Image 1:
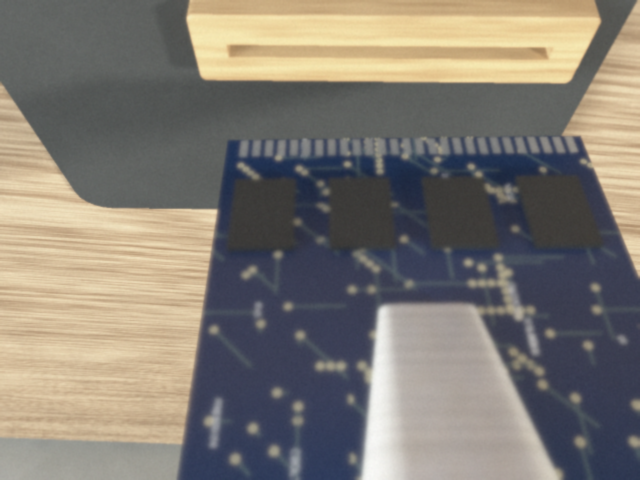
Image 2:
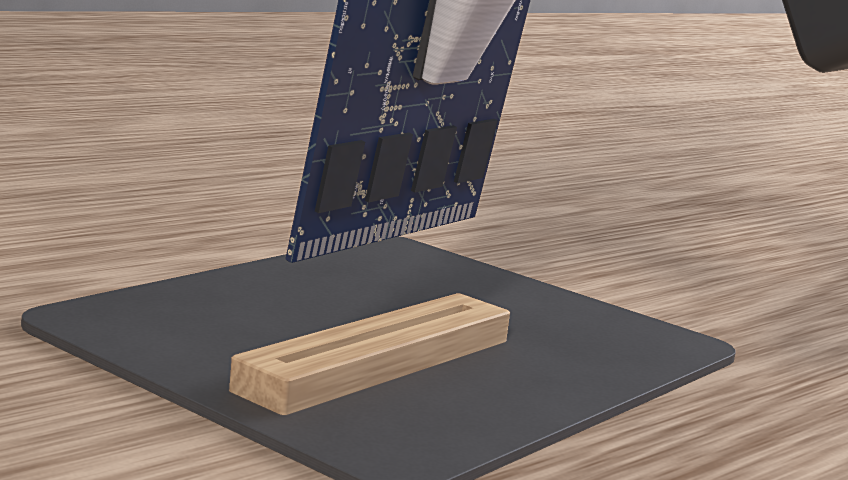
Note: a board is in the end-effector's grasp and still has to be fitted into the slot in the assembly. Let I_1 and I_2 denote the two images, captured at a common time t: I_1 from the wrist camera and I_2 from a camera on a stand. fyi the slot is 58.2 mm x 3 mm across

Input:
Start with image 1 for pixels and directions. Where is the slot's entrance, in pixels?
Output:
[388, 52]

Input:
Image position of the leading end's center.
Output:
[402, 140]

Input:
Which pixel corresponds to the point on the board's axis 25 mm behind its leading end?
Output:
[418, 265]

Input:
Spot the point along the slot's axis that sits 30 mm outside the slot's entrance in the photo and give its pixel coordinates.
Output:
[397, 191]

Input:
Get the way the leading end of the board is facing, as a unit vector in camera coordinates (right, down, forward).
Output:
[0.00, -0.79, 0.62]

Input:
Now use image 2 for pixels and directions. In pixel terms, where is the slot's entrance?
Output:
[381, 331]

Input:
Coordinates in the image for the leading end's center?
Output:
[387, 237]

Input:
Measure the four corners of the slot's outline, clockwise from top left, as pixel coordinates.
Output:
[274, 358], [463, 304], [473, 308], [286, 363]

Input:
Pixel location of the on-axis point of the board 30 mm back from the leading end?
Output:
[420, 95]

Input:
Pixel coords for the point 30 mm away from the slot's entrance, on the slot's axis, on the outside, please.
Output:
[397, 188]

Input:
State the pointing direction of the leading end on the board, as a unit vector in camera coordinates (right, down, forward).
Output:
[-0.22, 0.90, 0.37]

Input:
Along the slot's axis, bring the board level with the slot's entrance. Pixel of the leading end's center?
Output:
[377, 332]

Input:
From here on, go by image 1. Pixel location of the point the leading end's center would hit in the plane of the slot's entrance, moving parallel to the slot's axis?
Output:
[396, 52]

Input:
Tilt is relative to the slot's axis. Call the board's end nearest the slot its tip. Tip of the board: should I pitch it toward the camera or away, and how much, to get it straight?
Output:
Toward, 9°

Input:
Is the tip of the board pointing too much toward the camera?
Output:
No

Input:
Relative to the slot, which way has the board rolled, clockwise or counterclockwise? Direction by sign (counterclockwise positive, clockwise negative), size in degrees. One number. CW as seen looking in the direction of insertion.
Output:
1

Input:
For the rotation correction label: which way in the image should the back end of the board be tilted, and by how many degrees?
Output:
Left, 2°

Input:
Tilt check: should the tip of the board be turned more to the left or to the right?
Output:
right

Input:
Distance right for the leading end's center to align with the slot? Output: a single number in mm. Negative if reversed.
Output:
-1.4

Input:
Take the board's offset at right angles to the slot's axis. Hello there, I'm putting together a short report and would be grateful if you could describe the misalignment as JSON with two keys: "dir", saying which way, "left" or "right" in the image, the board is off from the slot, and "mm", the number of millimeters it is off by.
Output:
{"dir": "right", "mm": 1.4}

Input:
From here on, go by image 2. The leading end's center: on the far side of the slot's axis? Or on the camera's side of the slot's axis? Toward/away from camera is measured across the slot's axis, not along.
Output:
camera's side

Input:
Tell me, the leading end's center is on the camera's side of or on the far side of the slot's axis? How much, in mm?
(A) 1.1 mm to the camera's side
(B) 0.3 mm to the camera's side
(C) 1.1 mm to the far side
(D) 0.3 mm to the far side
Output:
A
